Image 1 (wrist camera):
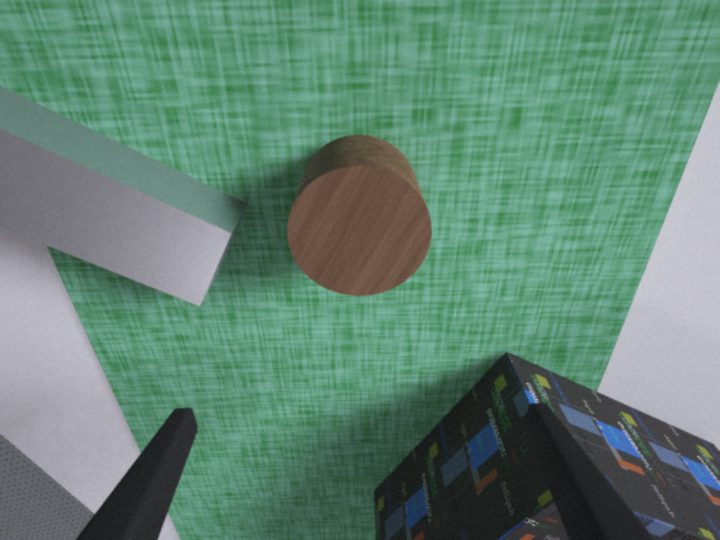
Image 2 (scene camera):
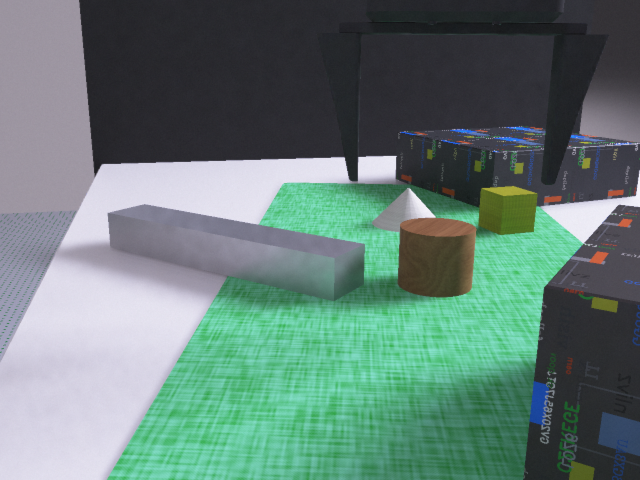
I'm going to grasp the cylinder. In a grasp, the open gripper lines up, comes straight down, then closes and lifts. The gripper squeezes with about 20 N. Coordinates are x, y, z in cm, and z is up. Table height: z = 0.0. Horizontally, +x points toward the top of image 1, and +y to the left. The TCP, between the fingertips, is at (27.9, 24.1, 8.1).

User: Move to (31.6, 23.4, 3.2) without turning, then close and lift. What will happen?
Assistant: It's held firmly, and lifts cleanly.
